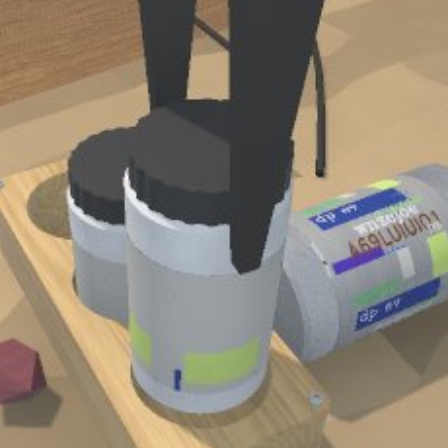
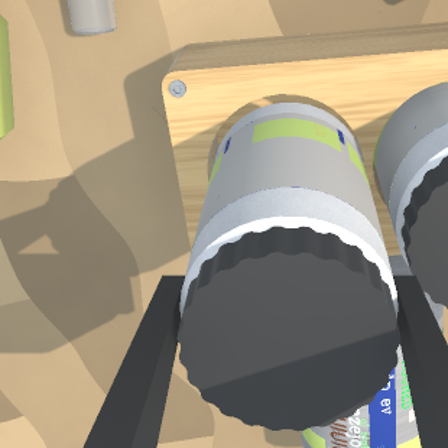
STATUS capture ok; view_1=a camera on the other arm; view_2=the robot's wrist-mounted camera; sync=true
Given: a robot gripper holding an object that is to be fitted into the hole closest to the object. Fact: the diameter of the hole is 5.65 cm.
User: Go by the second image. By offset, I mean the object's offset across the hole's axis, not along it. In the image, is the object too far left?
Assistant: No
